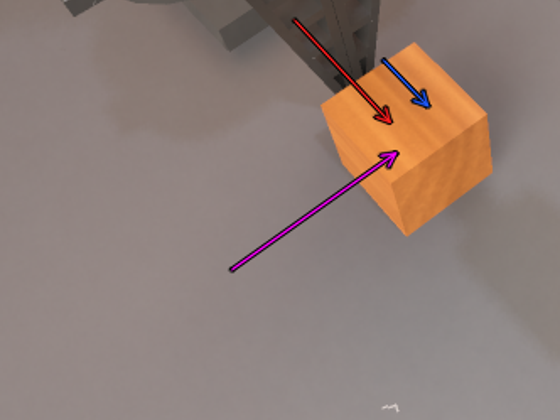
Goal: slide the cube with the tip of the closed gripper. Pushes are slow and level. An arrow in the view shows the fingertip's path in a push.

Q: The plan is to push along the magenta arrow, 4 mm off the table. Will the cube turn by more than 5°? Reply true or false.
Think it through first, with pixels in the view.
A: The push goes from (231, 269) to (395, 153).
In the view, it goes mostly right.
The center of mass is at (410, 140). Projected to the push's height, it's at (415, 161).
The push's line passes above the center of mass.
Pushing right, above the center of mass, turns it clockwise.
Answer: true
